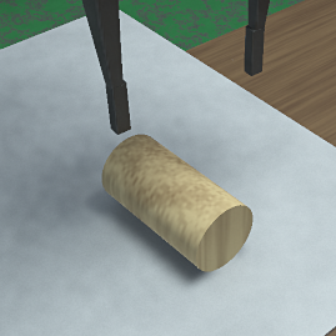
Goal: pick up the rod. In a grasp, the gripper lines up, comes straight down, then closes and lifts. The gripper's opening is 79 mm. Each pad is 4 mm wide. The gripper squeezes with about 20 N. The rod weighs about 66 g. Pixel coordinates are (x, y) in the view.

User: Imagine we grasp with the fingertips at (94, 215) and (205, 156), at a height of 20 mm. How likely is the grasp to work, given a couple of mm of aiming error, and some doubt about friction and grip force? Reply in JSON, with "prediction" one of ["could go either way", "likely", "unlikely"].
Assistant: {"prediction": "likely"}
